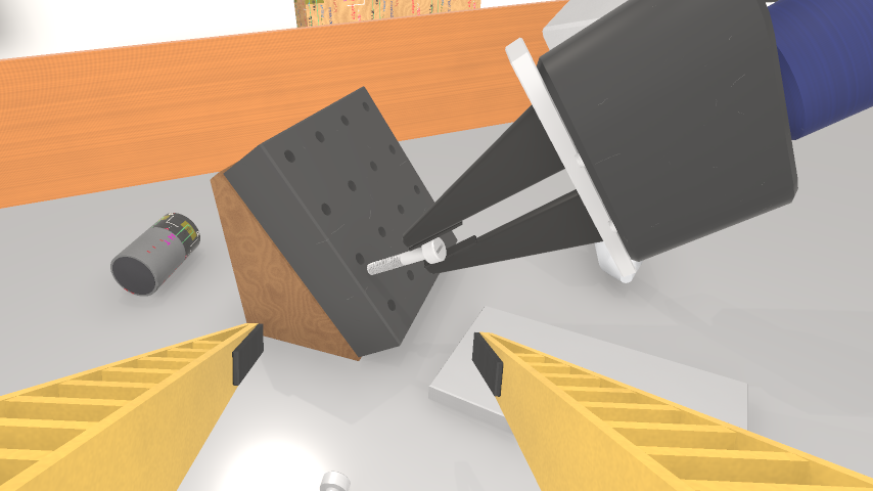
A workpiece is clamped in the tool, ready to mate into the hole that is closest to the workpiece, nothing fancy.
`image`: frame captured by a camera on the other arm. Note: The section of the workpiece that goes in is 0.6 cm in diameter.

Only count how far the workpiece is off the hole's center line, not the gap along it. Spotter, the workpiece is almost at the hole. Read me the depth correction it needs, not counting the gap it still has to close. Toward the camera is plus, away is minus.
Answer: +1.3 mm
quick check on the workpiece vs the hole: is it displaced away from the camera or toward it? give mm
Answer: away from the camera, 1.3 mm
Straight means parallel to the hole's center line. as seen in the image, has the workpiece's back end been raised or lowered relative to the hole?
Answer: it's been lowered.
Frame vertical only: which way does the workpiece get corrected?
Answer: Toward the top
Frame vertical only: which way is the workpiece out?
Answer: Toward the bottom
